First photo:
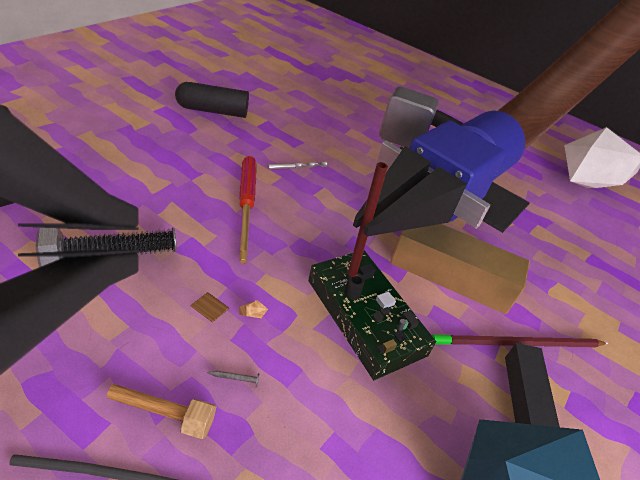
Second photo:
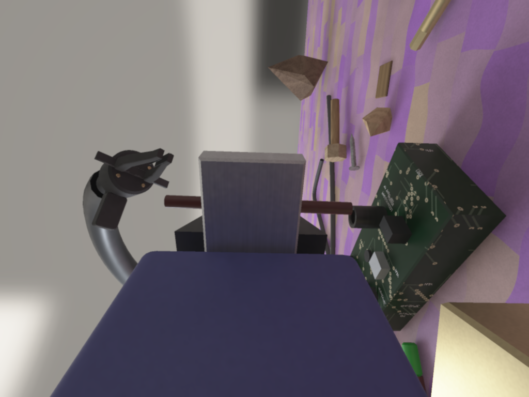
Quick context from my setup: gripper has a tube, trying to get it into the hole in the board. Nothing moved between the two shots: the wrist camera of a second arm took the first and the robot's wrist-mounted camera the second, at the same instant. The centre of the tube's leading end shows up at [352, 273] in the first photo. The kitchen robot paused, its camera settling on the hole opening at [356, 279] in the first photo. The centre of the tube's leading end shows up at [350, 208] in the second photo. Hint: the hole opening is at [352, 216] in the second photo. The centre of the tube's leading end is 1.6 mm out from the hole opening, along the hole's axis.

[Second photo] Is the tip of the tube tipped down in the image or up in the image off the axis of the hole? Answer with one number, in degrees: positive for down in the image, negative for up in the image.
1

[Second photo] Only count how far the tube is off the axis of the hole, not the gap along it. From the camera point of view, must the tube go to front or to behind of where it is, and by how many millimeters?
To behind, 2.3 mm

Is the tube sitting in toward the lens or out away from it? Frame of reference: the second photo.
in

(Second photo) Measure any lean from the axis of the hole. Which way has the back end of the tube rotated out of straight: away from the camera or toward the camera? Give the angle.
Away from the camera, 2°
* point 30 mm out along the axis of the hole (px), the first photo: [366, 249]
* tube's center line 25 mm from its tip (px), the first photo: [358, 249]
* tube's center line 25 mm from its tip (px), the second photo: [302, 206]
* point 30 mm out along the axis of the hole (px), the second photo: [295, 215]
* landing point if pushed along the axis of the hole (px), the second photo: [353, 208]
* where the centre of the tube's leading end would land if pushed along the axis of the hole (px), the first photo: [351, 274]
